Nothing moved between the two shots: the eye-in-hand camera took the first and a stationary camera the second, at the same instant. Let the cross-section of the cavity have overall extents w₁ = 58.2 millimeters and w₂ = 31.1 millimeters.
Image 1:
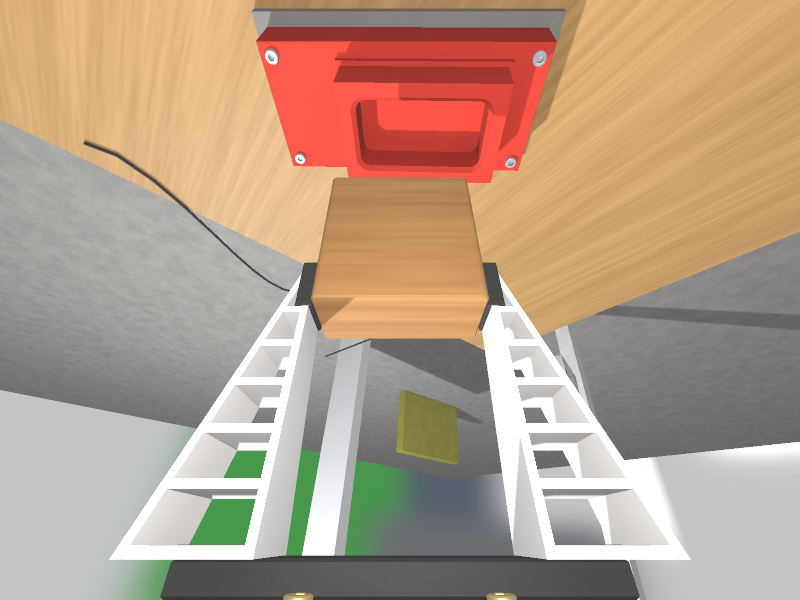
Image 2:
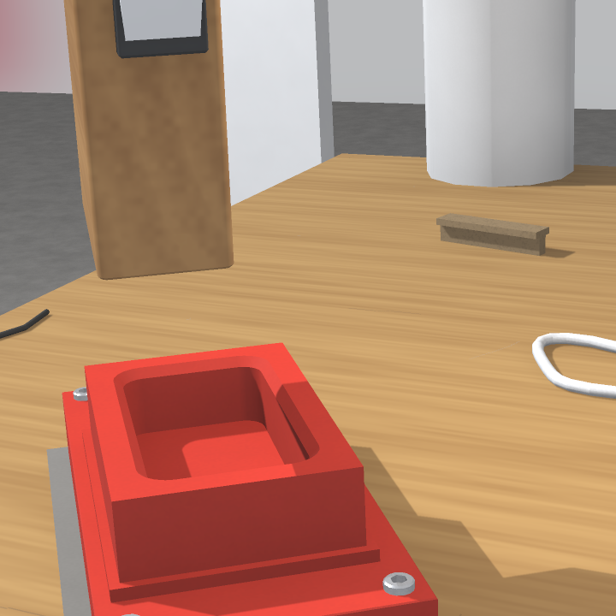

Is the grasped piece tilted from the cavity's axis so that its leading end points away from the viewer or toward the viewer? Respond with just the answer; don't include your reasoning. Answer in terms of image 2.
away
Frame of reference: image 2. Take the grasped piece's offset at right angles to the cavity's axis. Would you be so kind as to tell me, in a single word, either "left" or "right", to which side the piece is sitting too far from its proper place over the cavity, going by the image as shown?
left
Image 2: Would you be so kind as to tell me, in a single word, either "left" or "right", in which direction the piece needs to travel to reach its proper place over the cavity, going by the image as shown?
right
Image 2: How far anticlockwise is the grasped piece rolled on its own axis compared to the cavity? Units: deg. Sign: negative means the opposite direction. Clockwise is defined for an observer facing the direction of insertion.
-1
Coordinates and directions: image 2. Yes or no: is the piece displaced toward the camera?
No
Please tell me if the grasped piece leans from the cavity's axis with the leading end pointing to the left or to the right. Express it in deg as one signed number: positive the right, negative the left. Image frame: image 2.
-1
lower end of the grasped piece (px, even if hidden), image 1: (399, 203)
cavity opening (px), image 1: (420, 138)
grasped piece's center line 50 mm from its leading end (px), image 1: (399, 300)
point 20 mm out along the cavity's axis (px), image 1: (419, 163)
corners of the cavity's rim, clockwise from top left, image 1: (353, 102), (491, 103), (478, 169), (361, 167)
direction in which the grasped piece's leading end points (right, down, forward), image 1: [0.00, -0.81, 0.58]
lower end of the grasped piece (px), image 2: (152, 233)
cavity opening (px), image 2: (208, 410)
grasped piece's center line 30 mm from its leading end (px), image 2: (141, 85)
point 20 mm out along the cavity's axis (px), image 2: (202, 318)
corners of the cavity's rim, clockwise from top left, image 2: (120, 372), (256, 356), (314, 456), (149, 478)
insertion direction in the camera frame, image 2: [0.05, 0.95, 0.30]
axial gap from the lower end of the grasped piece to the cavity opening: 36.8 mm
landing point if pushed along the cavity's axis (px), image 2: (167, 402)
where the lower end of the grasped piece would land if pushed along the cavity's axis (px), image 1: (404, 153)
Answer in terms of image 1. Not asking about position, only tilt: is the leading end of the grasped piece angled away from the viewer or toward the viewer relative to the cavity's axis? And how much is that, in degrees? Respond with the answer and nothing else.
0°
